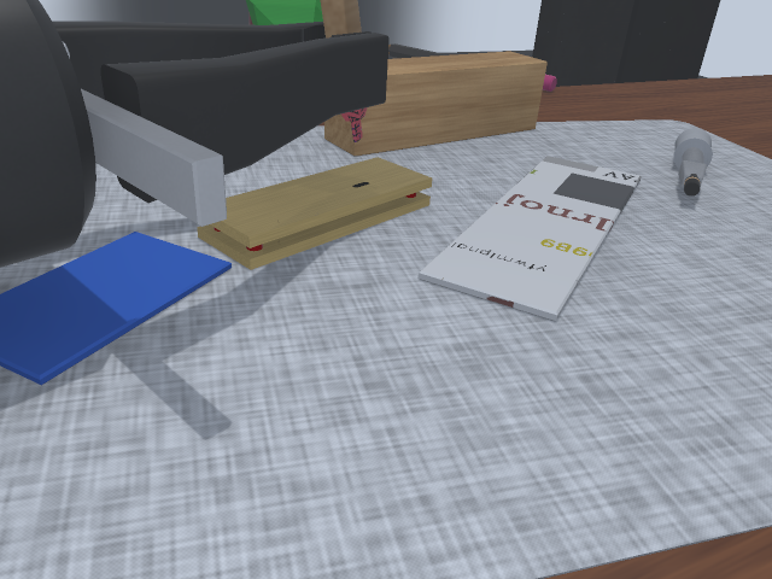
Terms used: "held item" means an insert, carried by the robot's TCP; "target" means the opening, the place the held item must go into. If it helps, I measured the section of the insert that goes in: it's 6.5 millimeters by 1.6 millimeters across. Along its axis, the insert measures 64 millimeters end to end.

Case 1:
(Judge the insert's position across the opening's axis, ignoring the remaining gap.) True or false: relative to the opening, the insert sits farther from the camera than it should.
True
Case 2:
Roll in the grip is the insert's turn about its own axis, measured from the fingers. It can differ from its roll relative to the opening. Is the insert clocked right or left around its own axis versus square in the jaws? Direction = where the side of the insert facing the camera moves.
right
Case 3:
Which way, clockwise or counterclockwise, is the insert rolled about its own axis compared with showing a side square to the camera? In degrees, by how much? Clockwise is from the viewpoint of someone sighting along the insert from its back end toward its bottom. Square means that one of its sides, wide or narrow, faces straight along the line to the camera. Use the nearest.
Hard to tell from this view: somewhere between 42.0 degrees clockwise and 12.0 degrees clockwise. A closer look or another angle would help.
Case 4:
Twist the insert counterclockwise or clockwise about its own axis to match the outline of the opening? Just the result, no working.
clockwise
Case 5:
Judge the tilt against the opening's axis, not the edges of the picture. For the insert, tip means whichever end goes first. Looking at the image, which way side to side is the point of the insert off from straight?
Right
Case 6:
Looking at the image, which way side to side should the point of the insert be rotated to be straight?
Left
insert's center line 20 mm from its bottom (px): x=350, y=79
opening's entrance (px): x=360, y=184
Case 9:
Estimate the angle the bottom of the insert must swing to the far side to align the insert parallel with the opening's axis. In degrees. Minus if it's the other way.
-0.3
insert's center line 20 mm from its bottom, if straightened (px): x=360, y=79
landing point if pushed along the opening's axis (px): x=356, y=181
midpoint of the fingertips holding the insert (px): x=353, y=61
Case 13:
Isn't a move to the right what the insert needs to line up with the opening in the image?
Yes
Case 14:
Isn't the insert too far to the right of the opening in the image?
No
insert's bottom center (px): x=358, y=139
